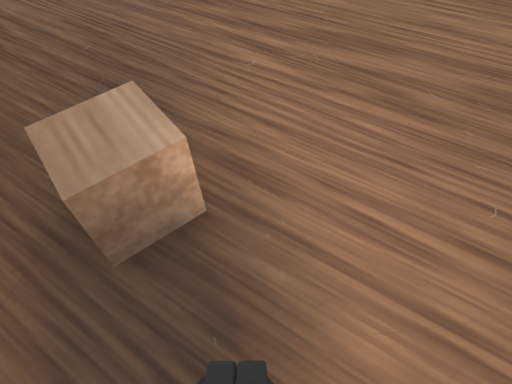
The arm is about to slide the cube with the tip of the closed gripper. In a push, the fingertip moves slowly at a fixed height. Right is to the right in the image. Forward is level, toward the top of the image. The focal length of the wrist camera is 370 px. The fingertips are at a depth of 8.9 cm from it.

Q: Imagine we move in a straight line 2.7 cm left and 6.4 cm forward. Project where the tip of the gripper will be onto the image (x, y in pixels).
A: [168, 181]

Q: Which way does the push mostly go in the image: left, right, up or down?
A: up

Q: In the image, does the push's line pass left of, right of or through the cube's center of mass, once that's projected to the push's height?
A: Right of it

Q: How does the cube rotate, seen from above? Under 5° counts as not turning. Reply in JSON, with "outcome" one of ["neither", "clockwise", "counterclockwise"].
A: {"outcome": "counterclockwise"}
